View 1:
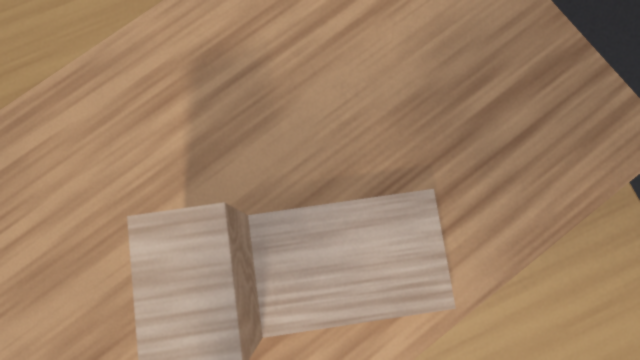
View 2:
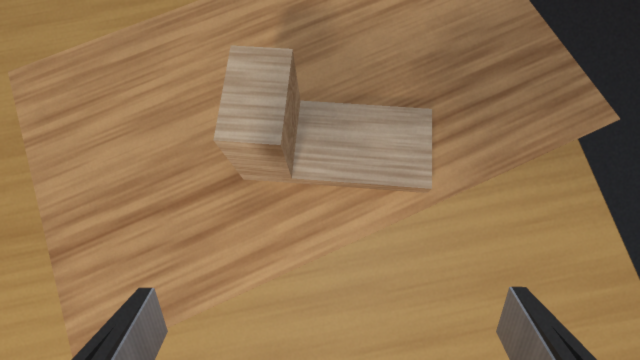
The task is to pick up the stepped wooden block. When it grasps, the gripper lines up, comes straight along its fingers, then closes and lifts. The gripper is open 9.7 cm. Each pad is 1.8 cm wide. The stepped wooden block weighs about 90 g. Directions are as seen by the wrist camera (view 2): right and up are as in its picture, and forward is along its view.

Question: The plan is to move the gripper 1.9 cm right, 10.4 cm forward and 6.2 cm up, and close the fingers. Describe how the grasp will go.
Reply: A finger hits the stepped wooden block on the way in.
